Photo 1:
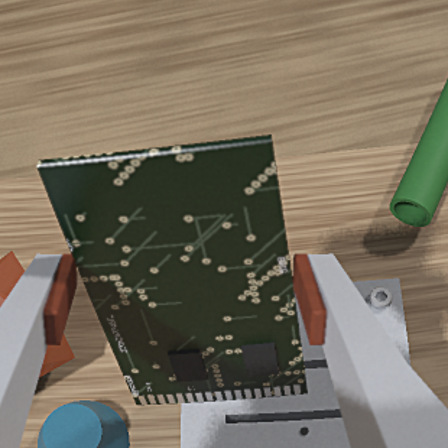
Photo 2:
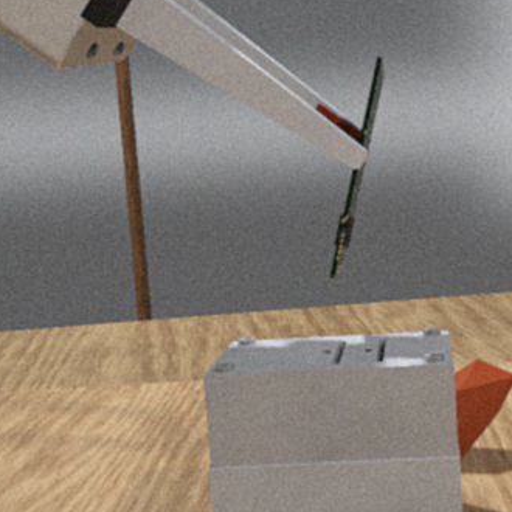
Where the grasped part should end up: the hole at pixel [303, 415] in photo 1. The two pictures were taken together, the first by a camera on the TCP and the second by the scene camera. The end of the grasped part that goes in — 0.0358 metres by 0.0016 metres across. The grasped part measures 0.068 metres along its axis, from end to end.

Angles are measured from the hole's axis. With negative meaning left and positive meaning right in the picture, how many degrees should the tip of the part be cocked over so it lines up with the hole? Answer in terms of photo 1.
-5°

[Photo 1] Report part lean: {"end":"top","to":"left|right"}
{"end":"top","to":"left"}

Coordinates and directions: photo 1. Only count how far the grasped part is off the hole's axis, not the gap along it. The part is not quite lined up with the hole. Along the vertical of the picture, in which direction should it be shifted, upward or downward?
Upward

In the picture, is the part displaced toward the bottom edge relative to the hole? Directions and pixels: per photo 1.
Yes

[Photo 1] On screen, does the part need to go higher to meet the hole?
Yes

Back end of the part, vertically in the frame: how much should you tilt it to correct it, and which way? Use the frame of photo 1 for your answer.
15°, down

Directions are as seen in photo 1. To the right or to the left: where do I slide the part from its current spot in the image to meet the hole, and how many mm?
To the right, 18 mm
